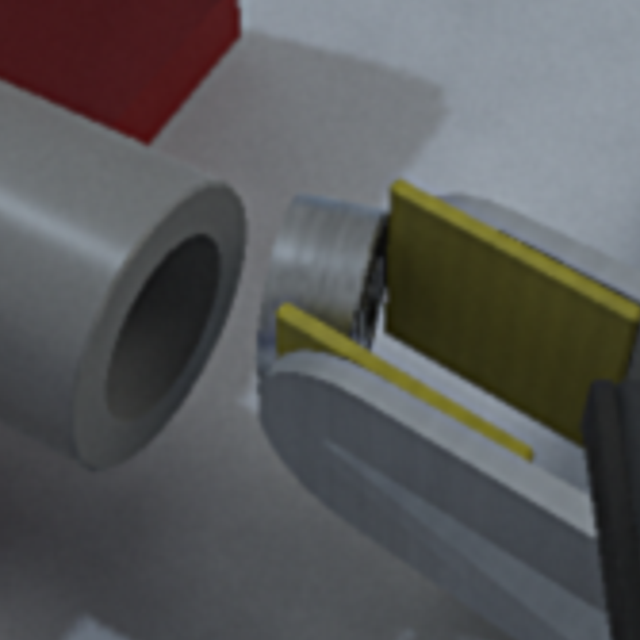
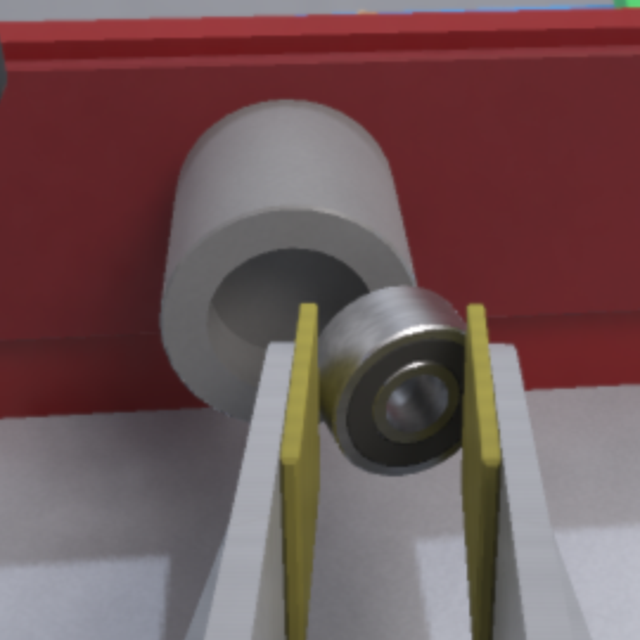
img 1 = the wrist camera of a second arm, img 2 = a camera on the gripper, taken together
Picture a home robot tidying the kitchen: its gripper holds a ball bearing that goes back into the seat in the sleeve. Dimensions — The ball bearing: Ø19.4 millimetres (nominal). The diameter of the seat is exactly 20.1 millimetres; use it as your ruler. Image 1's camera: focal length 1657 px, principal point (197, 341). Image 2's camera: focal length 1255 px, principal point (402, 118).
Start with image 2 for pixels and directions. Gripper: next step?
Swing the ball bearing's tail end 16° left, pivoting on its leading end. Move the ball bearing 11 mm left and 2 mm to the near side. Then push it straight in.
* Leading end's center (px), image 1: (282, 288)
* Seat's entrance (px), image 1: (165, 329)
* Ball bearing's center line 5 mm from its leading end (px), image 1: (331, 298)
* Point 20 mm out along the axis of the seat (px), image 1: (344, 417)
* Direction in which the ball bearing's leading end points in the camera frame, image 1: [-0.95, -0.20, 0.22]
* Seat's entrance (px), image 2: (291, 322)
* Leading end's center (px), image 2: (387, 360)
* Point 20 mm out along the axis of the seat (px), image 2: (296, 425)
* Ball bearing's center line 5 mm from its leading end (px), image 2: (403, 384)
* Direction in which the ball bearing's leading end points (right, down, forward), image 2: [-0.37, -0.37, 0.85]
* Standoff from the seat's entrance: 7 mm
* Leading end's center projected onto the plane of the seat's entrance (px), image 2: (382, 328)
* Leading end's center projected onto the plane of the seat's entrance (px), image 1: (225, 261)
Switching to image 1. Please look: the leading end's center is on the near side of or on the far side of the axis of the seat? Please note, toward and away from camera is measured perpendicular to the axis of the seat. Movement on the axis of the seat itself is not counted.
Far side
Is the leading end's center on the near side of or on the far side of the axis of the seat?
Far side
